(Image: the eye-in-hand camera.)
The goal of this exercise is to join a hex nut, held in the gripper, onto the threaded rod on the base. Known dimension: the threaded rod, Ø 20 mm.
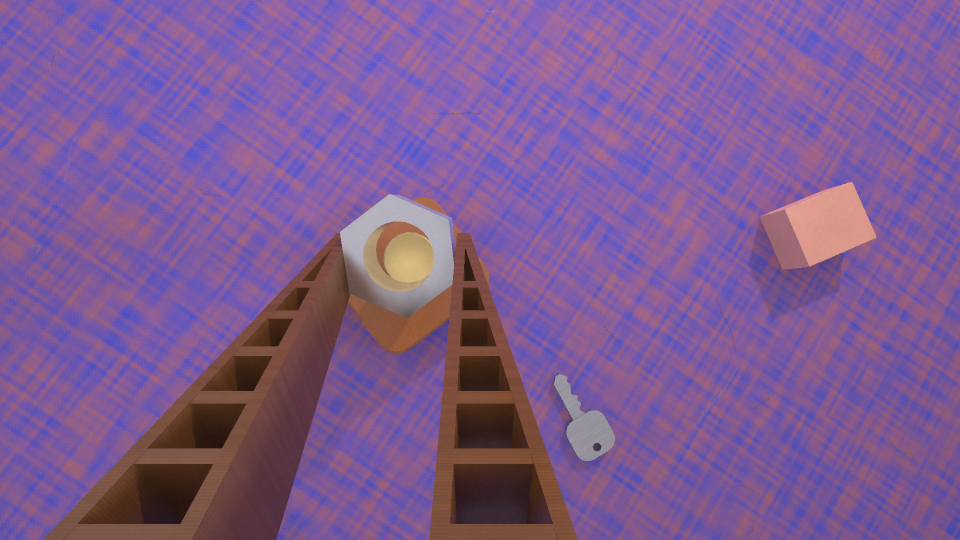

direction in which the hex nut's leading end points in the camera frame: [0.00, -0.14, 0.99]

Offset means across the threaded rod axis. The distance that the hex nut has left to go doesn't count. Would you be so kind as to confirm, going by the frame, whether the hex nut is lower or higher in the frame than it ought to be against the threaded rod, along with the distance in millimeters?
Higher, 1 mm

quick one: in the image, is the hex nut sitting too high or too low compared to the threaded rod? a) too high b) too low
a
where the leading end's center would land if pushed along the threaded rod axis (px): (410, 255)
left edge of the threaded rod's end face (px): (384, 258)
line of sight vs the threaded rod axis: 7°
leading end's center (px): (407, 251)
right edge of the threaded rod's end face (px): (435, 258)
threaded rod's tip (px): (410, 258)

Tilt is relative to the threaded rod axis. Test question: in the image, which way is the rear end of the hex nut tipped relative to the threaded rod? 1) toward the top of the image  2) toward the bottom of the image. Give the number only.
2

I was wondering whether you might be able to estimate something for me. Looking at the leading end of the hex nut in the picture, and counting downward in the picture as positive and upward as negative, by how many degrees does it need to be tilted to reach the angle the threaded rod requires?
+13°

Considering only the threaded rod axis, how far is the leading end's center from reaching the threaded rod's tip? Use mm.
Hard to tell from nearly end-on: probably 5 to 23 mm. A look from the side would settle it.
